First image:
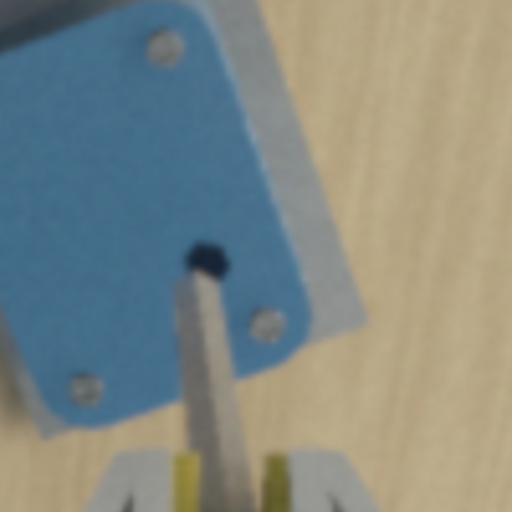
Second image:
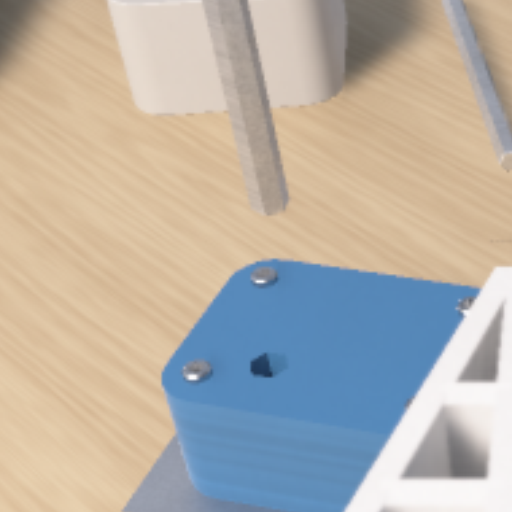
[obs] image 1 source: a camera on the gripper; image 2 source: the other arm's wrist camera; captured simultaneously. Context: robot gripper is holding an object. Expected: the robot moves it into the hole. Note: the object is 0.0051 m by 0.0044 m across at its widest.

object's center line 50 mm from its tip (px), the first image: [221, 487]
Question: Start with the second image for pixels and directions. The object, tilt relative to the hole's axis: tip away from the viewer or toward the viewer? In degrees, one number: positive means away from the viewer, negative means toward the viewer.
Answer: +1
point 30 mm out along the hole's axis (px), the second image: [228, 189]
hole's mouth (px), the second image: [268, 364]
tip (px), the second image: [270, 206]
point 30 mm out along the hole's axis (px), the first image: [215, 349]
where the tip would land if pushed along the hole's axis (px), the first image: [188, 220]
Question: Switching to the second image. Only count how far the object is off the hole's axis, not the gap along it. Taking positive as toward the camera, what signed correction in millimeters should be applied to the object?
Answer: -3 mm
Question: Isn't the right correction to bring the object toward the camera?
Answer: No
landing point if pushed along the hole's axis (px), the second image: [305, 370]
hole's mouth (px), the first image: [206, 264]
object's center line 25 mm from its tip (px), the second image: [232, 31]
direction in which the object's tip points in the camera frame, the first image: [-0.05, -0.42, 0.91]
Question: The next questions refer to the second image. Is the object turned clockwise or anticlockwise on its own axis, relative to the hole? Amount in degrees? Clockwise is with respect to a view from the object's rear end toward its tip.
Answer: Hard to tell from this view: probably between 33 degrees clockwise and 5 degrees clockwise. I'd look again from closer, or from another side.
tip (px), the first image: [194, 294]
